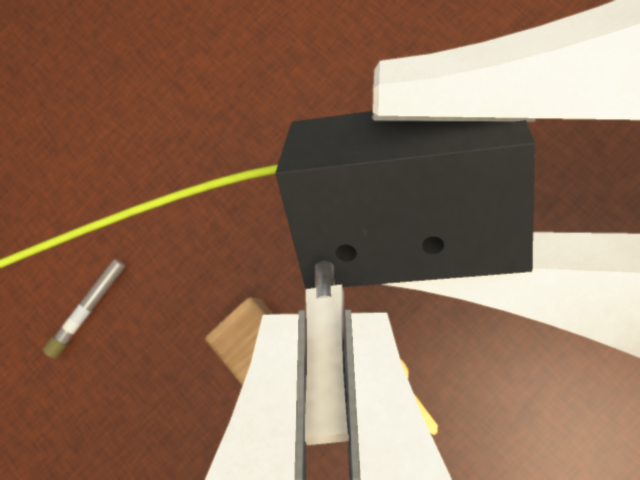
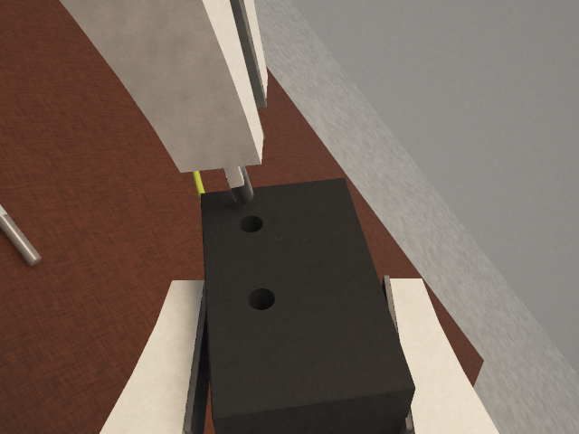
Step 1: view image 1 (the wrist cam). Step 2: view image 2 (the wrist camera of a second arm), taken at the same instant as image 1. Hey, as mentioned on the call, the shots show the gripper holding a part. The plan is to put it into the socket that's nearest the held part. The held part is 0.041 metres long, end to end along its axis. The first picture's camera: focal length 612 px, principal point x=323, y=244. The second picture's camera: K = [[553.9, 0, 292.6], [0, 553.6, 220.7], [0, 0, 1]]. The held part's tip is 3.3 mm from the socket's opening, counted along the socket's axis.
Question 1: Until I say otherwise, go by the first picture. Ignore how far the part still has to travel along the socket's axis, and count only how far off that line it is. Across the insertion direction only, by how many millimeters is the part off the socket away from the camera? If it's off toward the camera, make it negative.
+2.1 mm
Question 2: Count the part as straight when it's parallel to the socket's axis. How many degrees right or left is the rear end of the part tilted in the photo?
7° right.
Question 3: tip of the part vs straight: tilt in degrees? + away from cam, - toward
-8°
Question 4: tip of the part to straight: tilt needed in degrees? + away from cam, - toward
+8°
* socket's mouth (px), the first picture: x=346, y=253
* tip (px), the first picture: x=324, y=266
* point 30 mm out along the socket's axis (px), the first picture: x=335, y=351
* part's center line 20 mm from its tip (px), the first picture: x=325, y=341
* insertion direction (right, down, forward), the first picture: [0.09, -0.59, 0.80]
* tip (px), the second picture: x=243, y=196
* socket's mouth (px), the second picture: x=251, y=223
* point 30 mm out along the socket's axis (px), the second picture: x=239, y=95
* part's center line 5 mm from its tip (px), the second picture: x=238, y=180
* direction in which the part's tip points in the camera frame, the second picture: [0.16, 0.62, 0.76]
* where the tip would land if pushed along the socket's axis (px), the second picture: x=245, y=208
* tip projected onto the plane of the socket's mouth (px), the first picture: x=325, y=257
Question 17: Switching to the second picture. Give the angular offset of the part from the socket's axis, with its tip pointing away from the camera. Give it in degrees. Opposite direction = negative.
5
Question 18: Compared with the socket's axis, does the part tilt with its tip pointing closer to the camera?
no
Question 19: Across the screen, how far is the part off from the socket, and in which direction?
0.9 mm to the left
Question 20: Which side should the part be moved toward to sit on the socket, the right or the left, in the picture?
right
